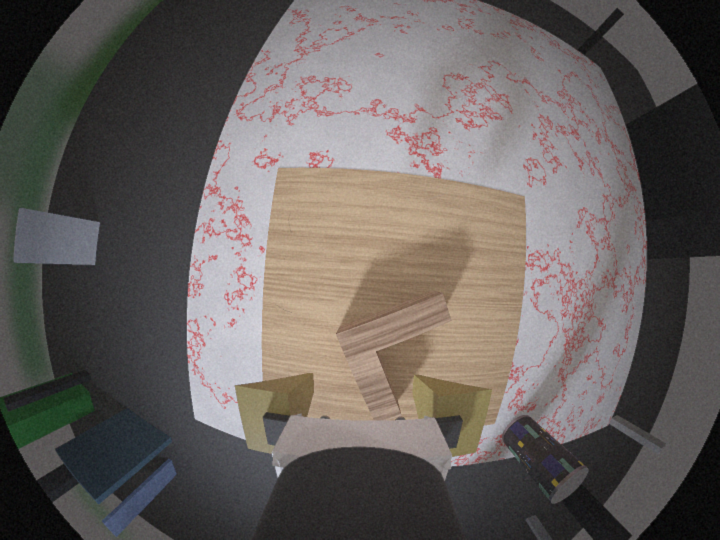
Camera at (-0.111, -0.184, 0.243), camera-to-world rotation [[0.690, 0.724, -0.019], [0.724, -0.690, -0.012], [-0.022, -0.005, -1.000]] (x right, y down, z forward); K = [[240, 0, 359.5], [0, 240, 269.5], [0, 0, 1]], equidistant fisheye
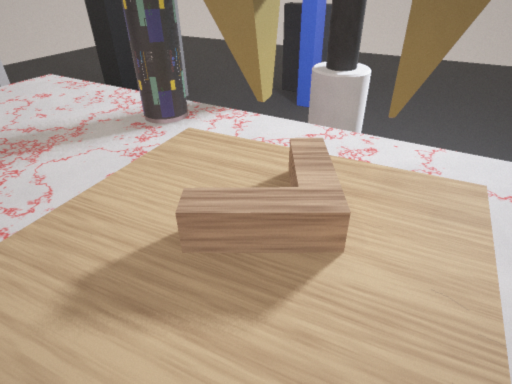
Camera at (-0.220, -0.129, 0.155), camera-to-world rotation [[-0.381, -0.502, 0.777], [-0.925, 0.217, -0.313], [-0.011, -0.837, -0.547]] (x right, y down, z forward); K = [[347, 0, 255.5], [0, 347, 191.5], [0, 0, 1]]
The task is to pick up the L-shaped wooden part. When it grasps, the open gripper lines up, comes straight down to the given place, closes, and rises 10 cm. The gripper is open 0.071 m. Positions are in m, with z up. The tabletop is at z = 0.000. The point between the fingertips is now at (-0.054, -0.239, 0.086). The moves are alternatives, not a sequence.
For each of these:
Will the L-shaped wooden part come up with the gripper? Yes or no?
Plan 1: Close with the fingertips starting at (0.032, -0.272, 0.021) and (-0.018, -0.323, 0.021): No
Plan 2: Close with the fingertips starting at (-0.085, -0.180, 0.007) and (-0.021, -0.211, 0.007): Yes
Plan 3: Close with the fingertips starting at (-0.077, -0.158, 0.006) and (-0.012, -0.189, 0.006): Yes
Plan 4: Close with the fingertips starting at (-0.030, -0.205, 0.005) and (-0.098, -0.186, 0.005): Yes
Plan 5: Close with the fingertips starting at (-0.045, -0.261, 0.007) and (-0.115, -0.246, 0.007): No
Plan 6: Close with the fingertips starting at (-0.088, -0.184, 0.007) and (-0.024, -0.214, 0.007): Yes
